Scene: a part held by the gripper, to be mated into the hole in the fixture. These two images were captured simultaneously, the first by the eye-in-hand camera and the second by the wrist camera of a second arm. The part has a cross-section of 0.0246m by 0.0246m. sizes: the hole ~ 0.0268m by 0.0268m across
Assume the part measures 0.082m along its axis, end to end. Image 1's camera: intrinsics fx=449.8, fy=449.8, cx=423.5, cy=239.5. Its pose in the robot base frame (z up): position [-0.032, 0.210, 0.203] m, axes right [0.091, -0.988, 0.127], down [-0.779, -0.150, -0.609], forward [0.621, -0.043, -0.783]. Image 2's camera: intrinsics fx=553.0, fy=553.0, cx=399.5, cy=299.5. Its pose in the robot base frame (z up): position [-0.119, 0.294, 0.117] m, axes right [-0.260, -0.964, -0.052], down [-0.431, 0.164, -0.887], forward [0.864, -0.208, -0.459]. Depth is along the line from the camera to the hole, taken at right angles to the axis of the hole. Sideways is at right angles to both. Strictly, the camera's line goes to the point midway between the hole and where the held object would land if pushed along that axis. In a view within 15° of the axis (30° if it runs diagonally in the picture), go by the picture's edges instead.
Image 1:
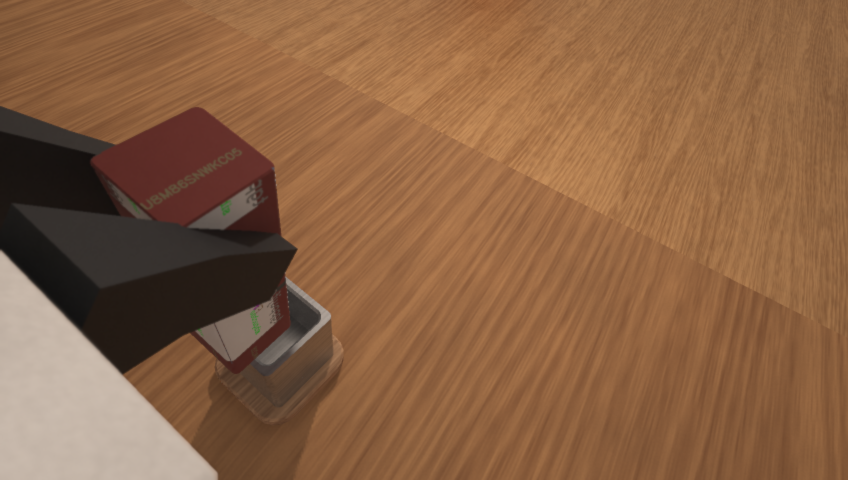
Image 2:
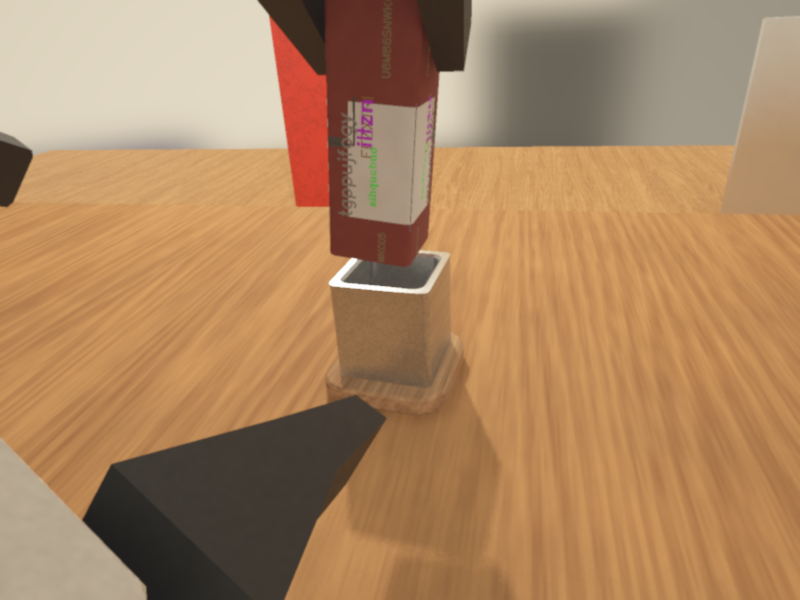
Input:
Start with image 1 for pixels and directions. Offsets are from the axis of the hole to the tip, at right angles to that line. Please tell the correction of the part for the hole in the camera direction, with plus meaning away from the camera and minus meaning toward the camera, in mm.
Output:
+6 mm
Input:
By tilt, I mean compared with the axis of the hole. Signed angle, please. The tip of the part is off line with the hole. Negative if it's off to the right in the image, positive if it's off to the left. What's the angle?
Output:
2.0°
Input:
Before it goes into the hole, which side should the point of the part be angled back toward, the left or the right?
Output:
It should be angled back toward the right.
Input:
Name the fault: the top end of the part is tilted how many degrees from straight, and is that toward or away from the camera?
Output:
5.3 degrees toward the camera
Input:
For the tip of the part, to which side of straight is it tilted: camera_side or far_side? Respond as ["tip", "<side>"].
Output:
["tip", "far_side"]
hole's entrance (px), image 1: (271, 319)
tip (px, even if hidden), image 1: (240, 326)
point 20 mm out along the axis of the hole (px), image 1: (263, 292)
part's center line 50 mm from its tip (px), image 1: (215, 249)
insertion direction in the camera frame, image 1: [-0.13, 0.61, 0.78]
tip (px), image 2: (380, 245)
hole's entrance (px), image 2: (392, 268)
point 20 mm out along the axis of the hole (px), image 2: (388, 210)
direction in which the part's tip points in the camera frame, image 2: [-0.04, 0.87, 0.49]
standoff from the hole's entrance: 13 mm
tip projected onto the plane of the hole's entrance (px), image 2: (383, 283)
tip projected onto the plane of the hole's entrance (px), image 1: (247, 342)
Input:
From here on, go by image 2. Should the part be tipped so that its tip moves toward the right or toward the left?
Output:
Its tip should move toward the right.
